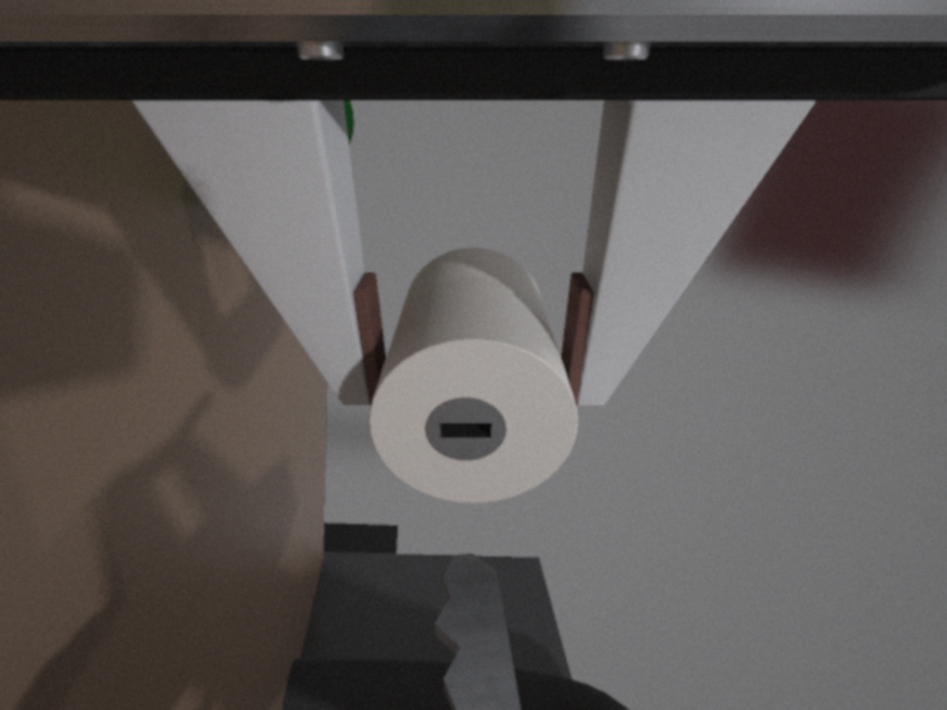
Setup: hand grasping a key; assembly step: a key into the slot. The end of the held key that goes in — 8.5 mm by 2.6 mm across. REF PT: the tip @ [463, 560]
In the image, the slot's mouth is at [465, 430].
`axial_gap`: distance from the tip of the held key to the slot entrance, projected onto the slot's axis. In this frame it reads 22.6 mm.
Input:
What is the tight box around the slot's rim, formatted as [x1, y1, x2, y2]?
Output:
[439, 423, 491, 437]
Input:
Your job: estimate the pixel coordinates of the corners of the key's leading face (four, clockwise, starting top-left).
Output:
[453, 554], [472, 553], [472, 565], [454, 566]
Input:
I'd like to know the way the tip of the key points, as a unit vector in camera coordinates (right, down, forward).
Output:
[-0.11, -0.50, 0.86]
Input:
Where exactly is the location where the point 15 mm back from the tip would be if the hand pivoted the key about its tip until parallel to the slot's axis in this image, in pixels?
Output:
[460, 682]
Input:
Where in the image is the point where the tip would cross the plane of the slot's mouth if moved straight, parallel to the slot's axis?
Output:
[465, 448]
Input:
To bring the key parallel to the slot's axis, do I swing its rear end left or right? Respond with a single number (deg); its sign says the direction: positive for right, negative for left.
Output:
-6
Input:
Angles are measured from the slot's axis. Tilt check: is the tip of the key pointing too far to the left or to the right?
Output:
left
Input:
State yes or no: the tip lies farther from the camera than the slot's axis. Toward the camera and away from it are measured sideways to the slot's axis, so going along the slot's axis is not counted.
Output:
yes
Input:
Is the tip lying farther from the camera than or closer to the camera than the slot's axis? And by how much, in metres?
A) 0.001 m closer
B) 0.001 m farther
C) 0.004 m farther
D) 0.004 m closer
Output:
C
